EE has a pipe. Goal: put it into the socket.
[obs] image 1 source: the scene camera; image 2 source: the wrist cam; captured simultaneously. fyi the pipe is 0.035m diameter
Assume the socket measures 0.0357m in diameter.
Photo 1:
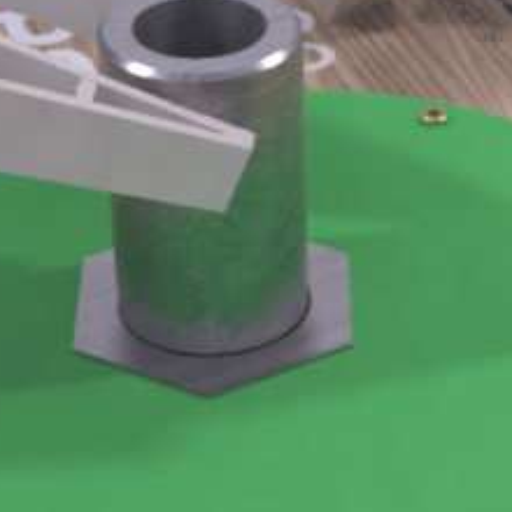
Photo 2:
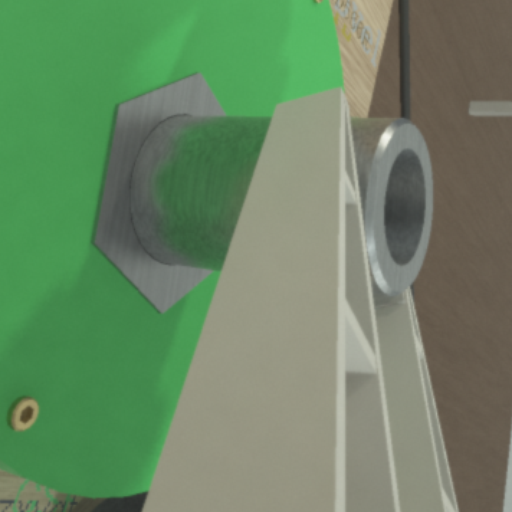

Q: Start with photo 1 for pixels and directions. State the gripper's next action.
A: It's lined up and straight, so slide it straight in.
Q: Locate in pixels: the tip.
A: x=213, y=297
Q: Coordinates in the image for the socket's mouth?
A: x=214, y=299
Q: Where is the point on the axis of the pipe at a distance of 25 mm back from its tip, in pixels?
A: x=207, y=182
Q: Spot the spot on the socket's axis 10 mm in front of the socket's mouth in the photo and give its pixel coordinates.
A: x=212, y=254
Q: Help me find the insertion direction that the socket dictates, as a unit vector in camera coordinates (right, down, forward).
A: [-0.02, 0.82, 0.58]
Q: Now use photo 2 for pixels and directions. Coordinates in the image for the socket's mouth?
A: x=182, y=189
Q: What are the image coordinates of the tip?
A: x=182, y=189
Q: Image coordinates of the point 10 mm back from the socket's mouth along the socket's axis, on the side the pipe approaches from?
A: x=216, y=191
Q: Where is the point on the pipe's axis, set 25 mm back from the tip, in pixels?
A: x=272, y=196
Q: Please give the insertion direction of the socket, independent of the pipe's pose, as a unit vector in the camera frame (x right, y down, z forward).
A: [-0.88, -0.02, 0.47]
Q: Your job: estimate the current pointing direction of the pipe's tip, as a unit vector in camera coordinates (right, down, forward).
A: [-0.88, -0.01, 0.48]
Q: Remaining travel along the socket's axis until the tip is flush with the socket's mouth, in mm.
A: 0 mm
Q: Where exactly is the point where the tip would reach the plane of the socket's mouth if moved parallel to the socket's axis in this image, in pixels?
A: x=181, y=189
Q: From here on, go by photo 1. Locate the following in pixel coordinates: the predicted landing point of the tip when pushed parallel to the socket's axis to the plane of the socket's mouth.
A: x=213, y=299
